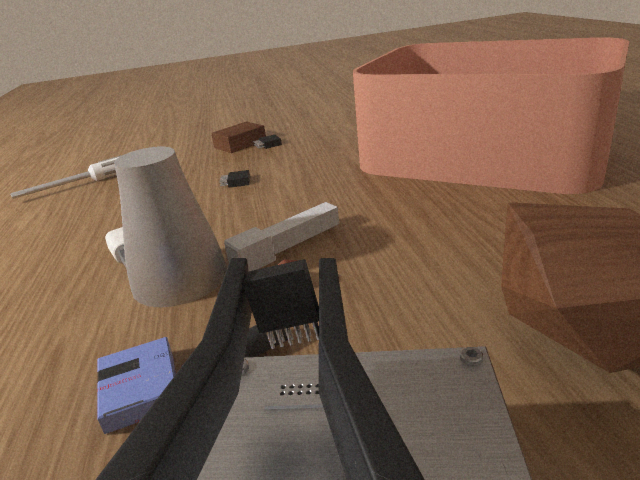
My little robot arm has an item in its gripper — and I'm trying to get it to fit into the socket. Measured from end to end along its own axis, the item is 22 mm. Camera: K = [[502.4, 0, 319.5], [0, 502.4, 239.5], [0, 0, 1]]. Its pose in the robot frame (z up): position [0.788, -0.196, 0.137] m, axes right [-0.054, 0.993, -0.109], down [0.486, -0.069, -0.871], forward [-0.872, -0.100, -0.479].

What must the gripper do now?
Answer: Swing the item's back end 7 degrees right and 9 degrees to the near side, pivoting on its tip. Turn it 3 degrees clockwise, as seen from its back end. Then slide it straight in.
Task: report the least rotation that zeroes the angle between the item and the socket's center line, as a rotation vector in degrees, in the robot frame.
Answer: [-8, 7, 0]
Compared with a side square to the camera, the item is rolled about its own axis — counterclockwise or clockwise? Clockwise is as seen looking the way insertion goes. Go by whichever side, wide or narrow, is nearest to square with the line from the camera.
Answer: Clockwise
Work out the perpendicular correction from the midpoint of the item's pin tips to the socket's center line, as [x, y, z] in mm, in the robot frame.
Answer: [0.0, 0.0, 0.0]
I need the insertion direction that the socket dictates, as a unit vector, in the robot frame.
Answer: [0.00, 0.00, -1.00]
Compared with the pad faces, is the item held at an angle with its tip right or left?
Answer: Right
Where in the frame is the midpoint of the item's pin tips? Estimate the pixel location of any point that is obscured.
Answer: (296, 340)
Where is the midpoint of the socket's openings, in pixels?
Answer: (304, 389)
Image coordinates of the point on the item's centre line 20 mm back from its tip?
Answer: (275, 275)
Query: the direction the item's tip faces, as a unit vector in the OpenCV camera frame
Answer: [0.25, 0.90, 0.35]
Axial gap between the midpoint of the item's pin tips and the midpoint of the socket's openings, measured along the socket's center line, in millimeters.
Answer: 18.1 mm
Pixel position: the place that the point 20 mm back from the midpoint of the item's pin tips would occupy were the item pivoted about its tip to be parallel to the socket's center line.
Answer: (285, 279)
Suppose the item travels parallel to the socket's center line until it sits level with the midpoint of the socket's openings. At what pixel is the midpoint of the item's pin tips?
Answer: (304, 389)
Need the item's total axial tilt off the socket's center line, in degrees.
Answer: 11 degrees
